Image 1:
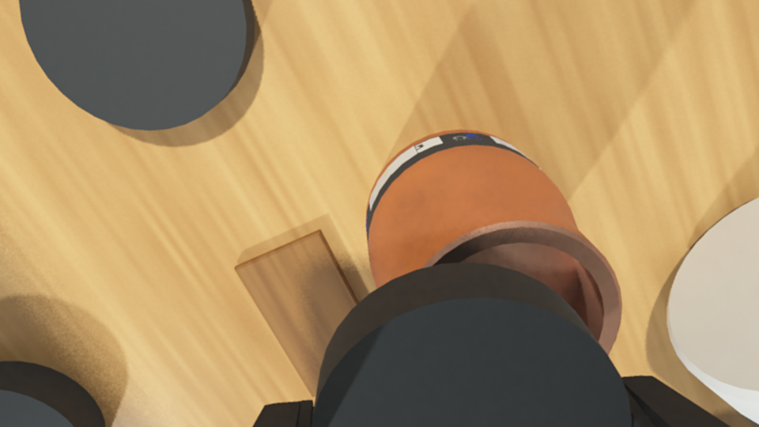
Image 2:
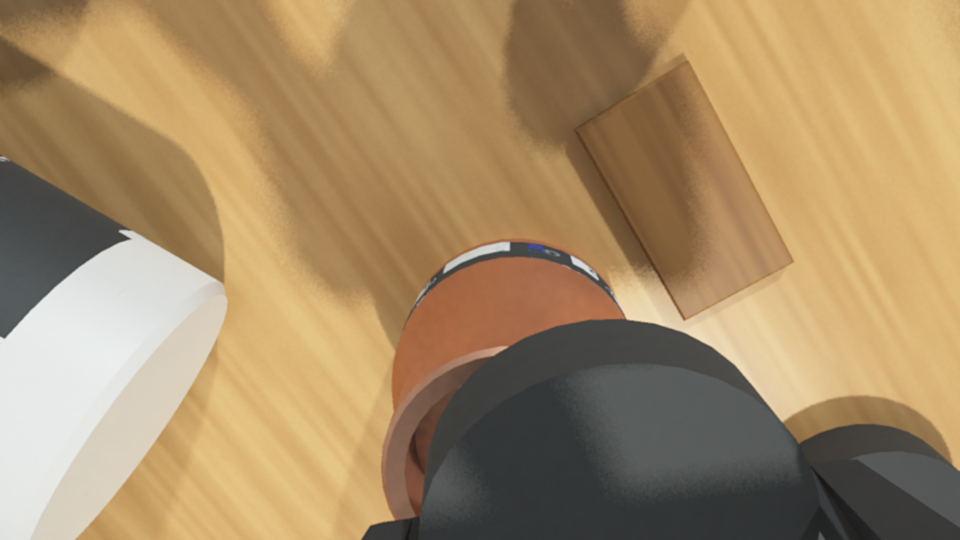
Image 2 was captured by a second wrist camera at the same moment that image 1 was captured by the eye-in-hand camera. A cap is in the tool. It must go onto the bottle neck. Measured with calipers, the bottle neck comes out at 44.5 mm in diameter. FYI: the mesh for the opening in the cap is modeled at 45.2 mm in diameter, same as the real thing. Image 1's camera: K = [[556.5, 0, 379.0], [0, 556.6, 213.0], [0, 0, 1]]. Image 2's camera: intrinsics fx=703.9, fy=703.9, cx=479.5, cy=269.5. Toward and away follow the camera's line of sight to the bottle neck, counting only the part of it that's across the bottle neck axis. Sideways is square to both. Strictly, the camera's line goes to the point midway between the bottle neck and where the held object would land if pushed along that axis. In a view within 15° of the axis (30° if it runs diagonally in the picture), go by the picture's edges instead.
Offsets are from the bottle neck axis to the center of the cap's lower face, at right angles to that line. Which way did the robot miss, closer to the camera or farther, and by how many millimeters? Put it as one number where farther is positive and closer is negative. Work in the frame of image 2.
-5 mm
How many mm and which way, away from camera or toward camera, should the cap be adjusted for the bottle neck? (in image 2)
5 mm away from the camera.
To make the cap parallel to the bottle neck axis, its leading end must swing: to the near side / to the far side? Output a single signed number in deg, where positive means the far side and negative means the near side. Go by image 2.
+4
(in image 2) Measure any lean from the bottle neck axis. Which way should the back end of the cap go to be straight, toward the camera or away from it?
Toward the camera, by 4°.
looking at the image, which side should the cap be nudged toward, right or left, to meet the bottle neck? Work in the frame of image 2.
left
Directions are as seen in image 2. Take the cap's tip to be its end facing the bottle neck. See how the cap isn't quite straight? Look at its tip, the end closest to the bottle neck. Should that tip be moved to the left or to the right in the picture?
Right
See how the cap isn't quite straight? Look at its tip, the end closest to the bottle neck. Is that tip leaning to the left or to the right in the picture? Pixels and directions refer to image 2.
Left
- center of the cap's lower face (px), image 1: (458, 391)
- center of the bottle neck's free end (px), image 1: (511, 328)
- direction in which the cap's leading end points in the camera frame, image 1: [-0.01, -0.30, 0.95]
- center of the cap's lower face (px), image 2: (600, 479)
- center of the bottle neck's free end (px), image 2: (517, 477)
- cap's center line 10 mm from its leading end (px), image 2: (613, 526)
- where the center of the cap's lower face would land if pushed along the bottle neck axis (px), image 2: (591, 440)
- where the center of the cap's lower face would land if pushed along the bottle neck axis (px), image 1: (447, 353)
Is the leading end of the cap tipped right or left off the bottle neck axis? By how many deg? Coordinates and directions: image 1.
right, 1 degree
